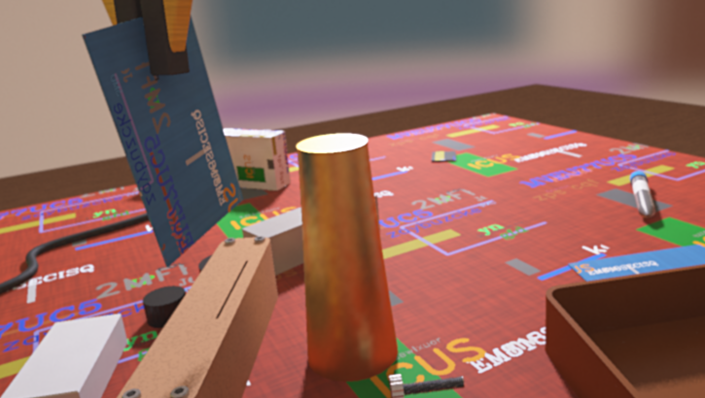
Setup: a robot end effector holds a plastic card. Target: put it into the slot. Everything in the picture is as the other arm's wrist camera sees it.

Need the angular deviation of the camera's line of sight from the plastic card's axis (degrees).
65
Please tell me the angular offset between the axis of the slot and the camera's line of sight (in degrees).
64
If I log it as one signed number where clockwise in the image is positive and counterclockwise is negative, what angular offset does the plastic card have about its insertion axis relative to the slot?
18°
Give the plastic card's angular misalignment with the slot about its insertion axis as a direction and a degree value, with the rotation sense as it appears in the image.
clockwise 18 deg
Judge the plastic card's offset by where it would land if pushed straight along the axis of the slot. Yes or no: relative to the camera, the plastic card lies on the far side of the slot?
No
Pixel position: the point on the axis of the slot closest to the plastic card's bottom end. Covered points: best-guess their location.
(221,213)
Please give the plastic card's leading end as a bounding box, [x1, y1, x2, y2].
[168, 201, 241, 265]
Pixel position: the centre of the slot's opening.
(233,286)
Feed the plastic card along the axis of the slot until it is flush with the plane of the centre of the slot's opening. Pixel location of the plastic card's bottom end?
(222,309)
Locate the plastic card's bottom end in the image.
(208,230)
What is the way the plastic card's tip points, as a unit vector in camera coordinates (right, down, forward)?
[0.15, 0.90, 0.40]
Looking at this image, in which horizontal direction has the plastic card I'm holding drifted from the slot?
To the left.
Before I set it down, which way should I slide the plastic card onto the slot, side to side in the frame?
Right
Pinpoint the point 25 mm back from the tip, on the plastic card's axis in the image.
(191,175)
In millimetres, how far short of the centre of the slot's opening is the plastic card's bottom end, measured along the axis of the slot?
36.6 mm
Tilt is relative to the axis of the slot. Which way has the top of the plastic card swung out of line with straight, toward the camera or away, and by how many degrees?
Toward the camera, 4°
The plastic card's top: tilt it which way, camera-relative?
Away from the camera.
